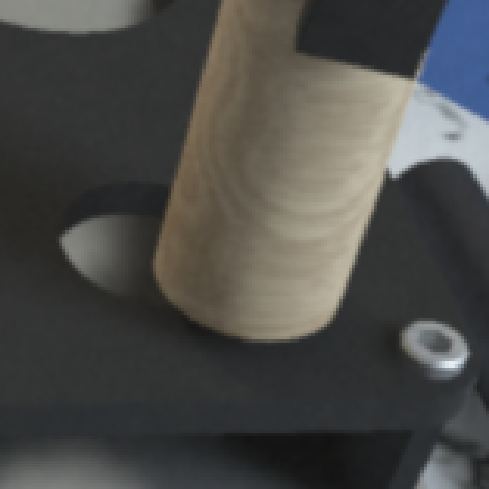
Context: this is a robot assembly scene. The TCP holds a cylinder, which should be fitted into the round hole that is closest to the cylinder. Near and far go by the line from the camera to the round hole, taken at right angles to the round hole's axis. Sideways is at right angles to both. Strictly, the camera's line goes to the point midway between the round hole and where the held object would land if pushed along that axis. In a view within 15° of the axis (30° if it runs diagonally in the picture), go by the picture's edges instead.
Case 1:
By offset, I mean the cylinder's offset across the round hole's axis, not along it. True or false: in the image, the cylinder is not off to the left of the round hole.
True
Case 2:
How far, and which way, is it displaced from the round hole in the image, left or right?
9.8 mm right
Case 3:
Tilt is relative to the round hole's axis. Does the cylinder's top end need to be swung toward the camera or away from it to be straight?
The top end needs to be swung toward the camera.
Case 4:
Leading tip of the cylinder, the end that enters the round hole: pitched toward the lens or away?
Toward the lens
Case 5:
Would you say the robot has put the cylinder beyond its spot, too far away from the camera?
No
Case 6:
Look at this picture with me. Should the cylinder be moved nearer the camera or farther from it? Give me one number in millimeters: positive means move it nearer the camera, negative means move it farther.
-5.2 mm
